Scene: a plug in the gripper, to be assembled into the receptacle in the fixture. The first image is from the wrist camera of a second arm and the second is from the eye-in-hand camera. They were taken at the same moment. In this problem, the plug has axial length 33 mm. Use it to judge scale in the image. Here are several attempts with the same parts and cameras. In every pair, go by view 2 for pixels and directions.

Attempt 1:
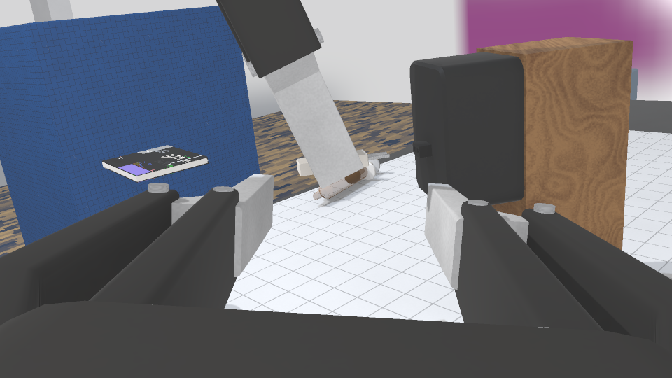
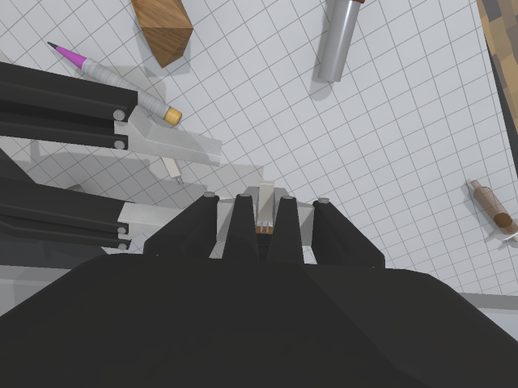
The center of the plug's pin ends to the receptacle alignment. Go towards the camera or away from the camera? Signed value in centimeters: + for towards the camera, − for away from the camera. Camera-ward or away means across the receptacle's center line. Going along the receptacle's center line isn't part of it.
0.00
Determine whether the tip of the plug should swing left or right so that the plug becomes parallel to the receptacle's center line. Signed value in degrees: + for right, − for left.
0.0
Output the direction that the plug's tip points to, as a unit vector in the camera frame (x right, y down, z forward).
[-0.03, 0.88, 0.48]

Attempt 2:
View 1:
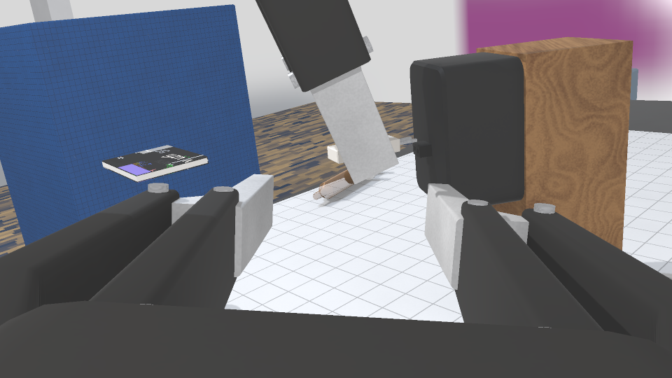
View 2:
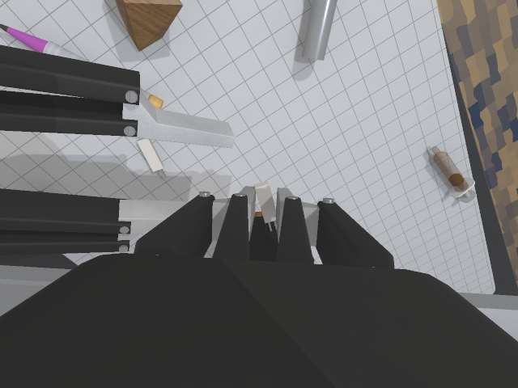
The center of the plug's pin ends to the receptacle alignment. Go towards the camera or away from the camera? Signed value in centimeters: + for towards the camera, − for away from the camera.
-0.42
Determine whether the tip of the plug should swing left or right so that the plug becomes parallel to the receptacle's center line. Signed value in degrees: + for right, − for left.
-15.1
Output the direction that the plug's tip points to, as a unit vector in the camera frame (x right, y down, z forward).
[0.23, 0.81, 0.54]
